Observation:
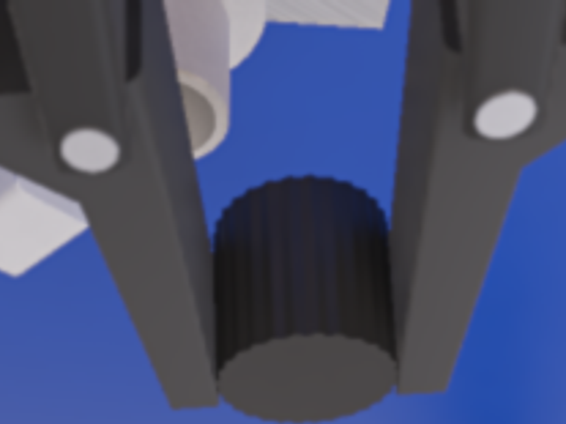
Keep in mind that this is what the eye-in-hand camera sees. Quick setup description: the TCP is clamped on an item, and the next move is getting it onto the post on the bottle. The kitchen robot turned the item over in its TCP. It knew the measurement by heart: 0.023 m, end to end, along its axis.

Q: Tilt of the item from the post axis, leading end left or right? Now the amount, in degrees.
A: left, 2 deg

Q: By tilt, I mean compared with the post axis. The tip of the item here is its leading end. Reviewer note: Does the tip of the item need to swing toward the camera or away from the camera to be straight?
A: The tip needs to swing 3° toward the camera.

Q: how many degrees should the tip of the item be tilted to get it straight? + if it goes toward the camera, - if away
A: +3°

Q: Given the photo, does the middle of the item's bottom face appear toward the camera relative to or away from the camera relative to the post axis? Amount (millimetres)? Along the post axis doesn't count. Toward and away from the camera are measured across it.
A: toward, 3 mm

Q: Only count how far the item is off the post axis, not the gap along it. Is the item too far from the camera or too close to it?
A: Too close to the camera, by 3 mm.

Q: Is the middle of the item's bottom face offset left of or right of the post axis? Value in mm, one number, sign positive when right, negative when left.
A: 20

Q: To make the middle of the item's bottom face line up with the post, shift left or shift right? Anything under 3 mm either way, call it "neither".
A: left
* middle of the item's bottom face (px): (299, 235)
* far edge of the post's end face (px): (164, 164)
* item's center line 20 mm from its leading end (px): (306, 365)
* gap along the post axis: 20 mm
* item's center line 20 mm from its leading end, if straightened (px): (300, 369)
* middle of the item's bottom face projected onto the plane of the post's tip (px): (299, 110)
